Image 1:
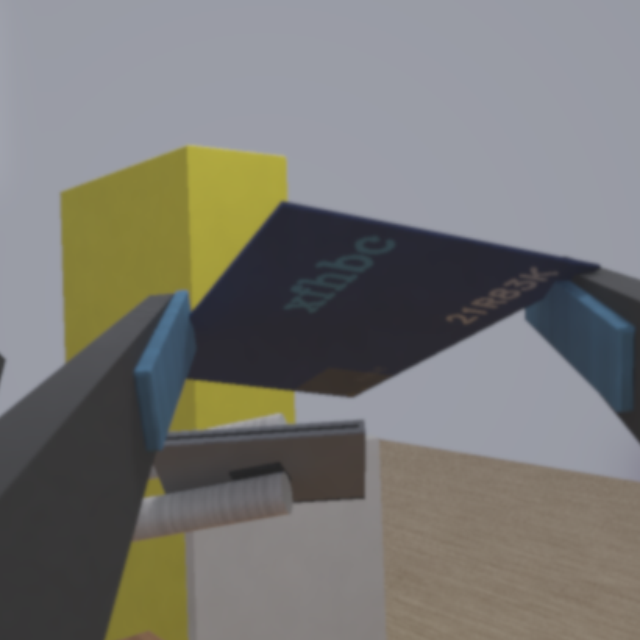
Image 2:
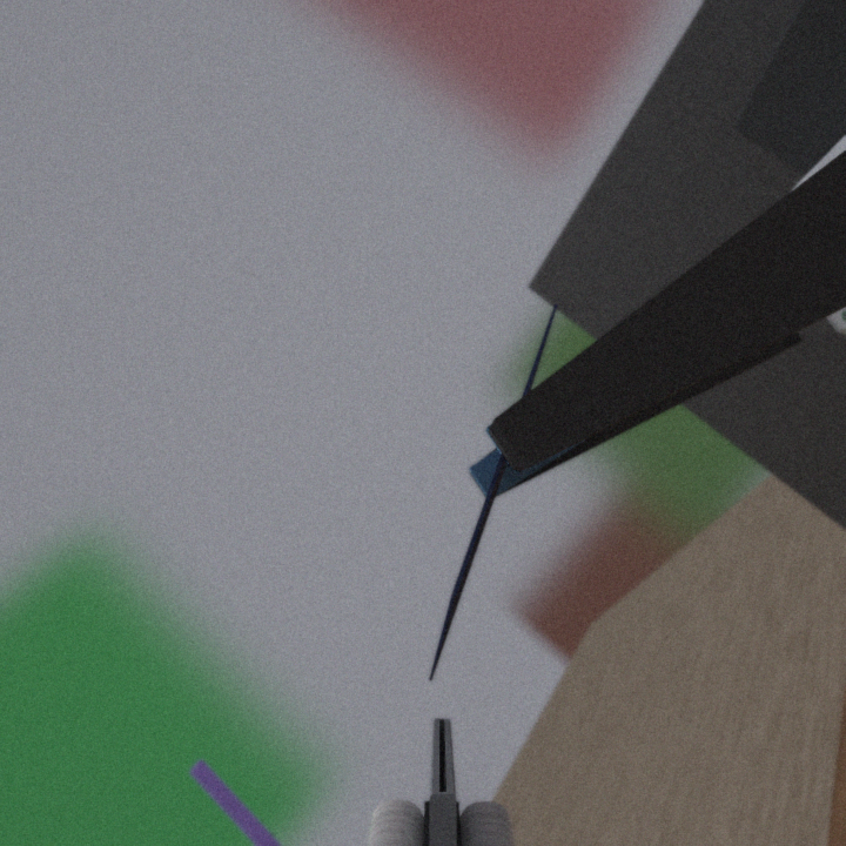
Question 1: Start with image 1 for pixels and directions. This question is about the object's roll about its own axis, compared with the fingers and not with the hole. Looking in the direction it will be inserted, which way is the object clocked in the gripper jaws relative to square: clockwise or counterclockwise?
Clockwise
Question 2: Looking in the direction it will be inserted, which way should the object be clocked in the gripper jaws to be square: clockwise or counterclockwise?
Counterclockwise
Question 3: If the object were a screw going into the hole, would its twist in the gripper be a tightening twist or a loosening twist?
It would be a tightening twist of 4.9 degrees.
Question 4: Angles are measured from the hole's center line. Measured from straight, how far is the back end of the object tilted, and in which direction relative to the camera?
24.0°, toward the camera
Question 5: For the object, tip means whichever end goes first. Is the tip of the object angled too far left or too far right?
Too far left
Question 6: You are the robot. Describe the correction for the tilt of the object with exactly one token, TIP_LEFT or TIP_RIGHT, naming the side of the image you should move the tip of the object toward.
TIP_RIGHT
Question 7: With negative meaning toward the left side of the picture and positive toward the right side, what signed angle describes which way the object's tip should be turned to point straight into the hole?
+22.1°
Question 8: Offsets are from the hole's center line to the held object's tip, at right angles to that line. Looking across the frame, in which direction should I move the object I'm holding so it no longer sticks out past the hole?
To the left.
